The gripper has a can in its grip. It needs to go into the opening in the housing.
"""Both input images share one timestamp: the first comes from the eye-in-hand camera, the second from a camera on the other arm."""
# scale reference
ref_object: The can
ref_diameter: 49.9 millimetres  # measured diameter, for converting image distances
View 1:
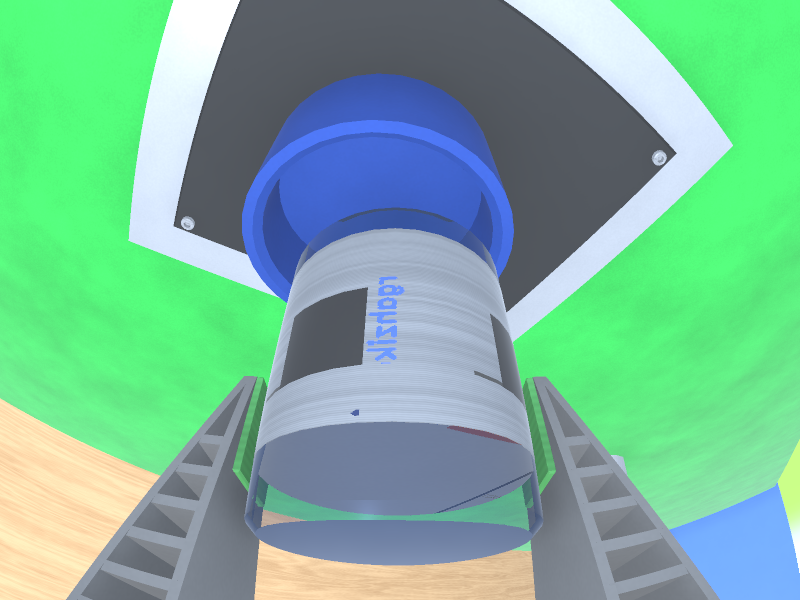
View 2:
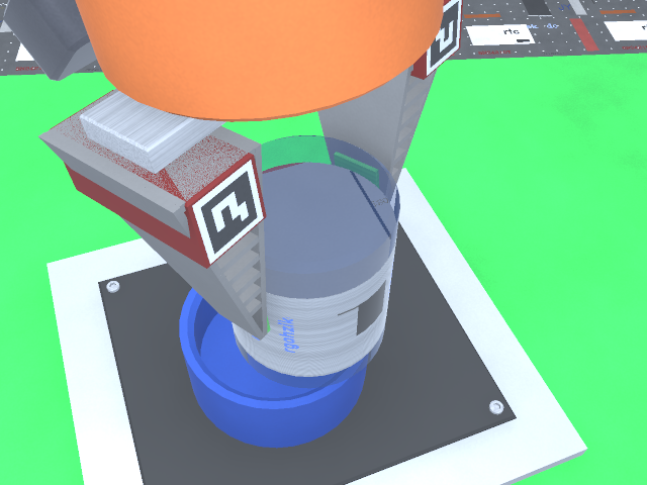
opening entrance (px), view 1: (376, 248)
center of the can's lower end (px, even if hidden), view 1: (396, 286)
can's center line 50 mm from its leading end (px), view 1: (394, 485)
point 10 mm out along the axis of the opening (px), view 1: (374, 278)
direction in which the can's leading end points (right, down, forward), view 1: [0.00, -0.72, 0.69]
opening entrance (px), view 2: (276, 319)
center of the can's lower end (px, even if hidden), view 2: (309, 323)
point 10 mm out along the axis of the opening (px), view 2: (275, 303)
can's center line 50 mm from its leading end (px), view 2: (306, 223)
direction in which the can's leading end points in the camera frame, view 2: [0.00, 0.64, 0.77]
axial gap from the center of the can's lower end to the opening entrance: 3 mm
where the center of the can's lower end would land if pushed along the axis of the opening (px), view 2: (309, 327)
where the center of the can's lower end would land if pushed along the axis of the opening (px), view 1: (396, 279)

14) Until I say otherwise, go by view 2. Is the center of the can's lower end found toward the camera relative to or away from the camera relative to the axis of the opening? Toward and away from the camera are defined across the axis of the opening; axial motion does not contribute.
toward

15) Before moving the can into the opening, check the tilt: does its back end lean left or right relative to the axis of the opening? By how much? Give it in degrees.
left, 1°

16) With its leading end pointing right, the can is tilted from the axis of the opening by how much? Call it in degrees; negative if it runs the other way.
+1

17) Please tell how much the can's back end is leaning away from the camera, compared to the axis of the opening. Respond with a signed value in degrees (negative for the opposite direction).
+1

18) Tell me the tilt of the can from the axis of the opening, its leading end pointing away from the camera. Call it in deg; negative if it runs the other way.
-1

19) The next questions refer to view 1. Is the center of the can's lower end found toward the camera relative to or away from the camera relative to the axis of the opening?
away

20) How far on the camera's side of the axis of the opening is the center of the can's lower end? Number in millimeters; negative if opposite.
-10
